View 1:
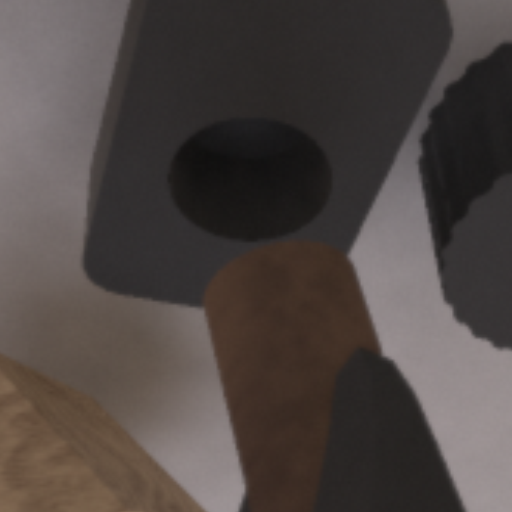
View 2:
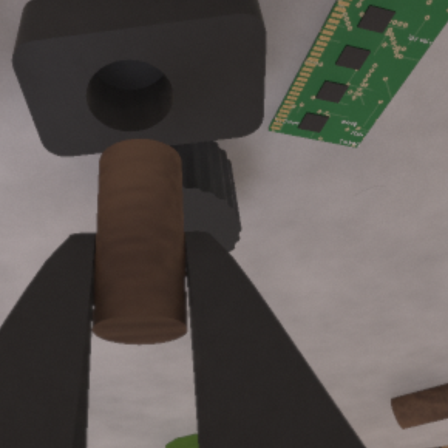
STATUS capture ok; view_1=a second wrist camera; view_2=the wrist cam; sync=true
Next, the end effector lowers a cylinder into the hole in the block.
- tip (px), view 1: (281, 292)
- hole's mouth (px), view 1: (251, 182)
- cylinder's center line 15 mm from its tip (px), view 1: (304, 374)
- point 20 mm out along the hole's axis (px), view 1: (255, 270)
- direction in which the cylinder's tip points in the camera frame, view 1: [-0.28, -0.81, 0.52]
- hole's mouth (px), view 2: (129, 97)
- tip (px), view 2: (140, 164)
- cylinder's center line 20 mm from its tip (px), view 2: (140, 226)
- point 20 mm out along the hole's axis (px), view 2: (129, 142)
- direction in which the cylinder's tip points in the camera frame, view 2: [-0.01, -0.89, 0.45]
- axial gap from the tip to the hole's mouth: 26.1 mm
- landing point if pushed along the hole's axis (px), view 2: (139, 104)
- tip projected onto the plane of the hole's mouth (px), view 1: (273, 175)
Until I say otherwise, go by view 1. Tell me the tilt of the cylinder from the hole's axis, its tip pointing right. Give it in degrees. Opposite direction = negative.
-10
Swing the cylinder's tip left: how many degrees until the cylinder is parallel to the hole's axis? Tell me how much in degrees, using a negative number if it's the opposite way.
-10
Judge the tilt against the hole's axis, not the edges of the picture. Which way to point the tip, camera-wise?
Away from the camera.
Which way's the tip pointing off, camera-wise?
Toward the camera.
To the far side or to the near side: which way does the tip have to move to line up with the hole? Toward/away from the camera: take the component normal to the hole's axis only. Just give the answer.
far side
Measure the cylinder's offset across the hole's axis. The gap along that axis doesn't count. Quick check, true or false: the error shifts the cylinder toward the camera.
True
